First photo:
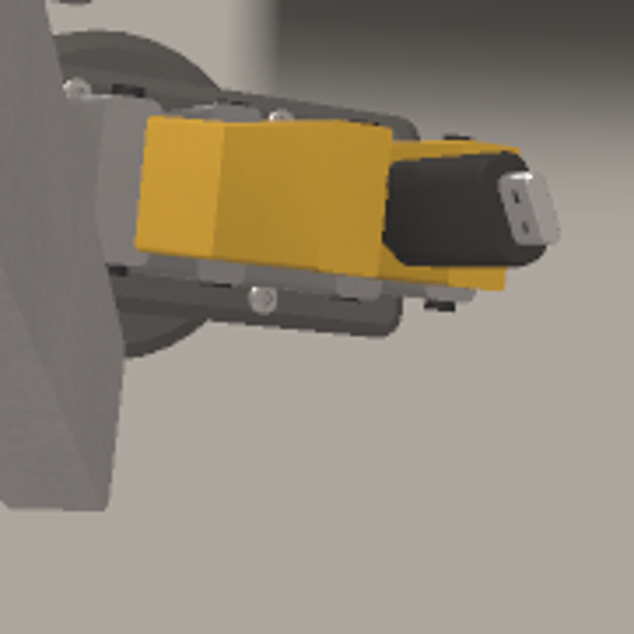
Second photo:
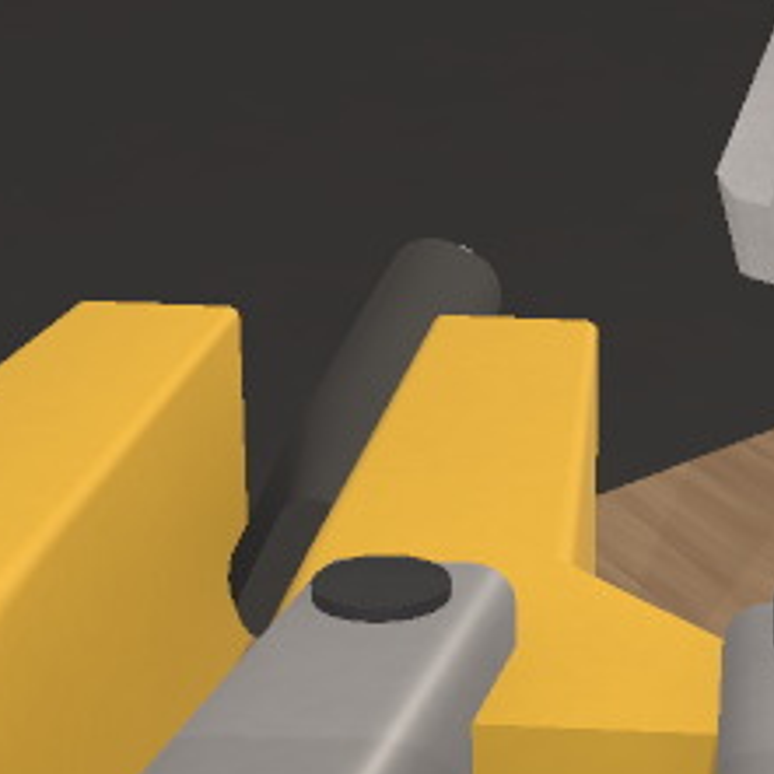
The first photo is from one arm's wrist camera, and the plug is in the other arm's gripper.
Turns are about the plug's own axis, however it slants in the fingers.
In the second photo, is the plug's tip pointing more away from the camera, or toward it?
Away
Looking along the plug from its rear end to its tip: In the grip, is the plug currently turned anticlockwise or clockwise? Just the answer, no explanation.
Clockwise
